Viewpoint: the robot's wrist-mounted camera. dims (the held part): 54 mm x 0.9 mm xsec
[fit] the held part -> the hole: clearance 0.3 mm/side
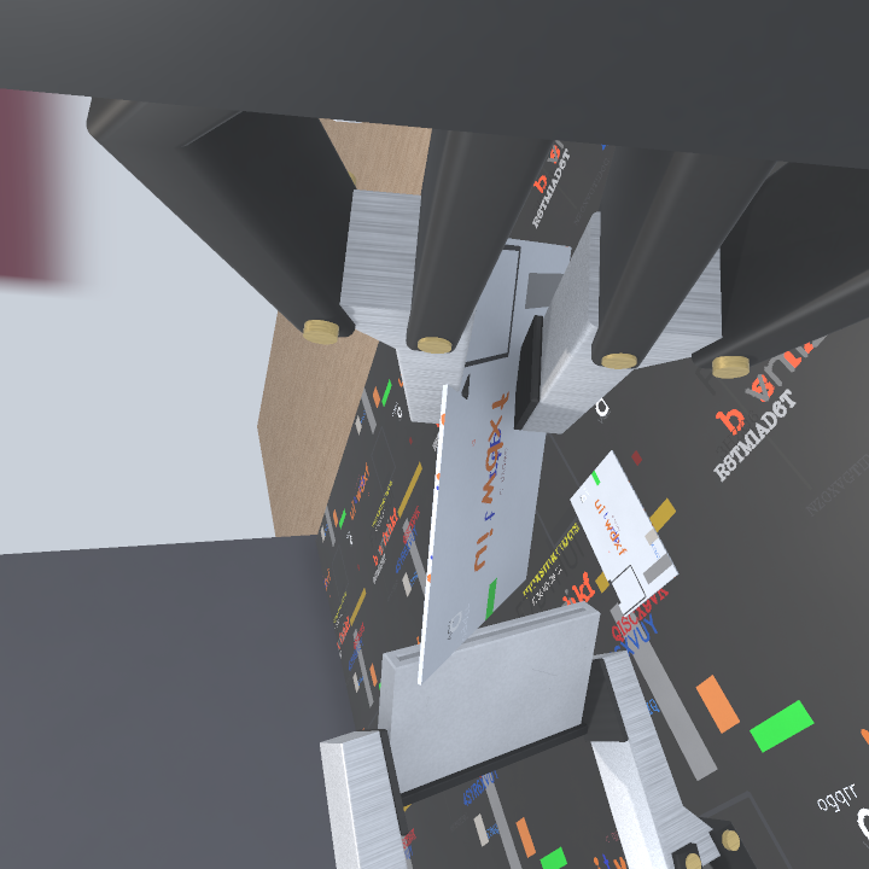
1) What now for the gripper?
Roll the held part 30° clockwise, as seen from its tail end. Shift the held part 5.0 mm right and 4.7 mm away from the camera. Then push it straight in.
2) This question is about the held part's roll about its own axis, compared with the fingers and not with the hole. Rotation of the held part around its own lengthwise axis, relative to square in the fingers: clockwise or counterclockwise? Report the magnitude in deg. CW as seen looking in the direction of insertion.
clockwise, 30°
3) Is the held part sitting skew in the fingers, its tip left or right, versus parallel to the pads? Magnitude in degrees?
0°
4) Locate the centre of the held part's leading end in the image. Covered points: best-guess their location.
x=479, y=624
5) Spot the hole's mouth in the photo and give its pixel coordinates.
x=500, y=630
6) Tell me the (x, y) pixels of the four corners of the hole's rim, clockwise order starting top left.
x=400, y=655, x=580, y=606, x=584, y=609, x=403, y=658
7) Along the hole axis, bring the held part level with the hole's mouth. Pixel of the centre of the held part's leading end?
x=478, y=638
